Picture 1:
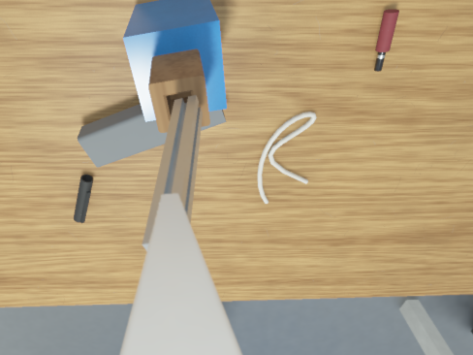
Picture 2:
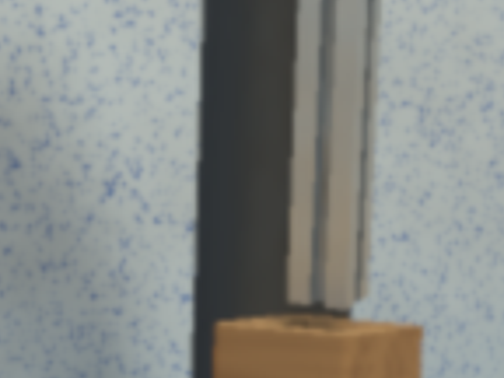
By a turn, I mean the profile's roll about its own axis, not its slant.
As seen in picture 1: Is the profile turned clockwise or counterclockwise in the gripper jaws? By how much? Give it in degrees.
Counterclockwise, 17°
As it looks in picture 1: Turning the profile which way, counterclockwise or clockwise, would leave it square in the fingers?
Clockwise
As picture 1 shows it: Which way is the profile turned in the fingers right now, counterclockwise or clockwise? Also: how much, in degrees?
Counterclockwise, 17°
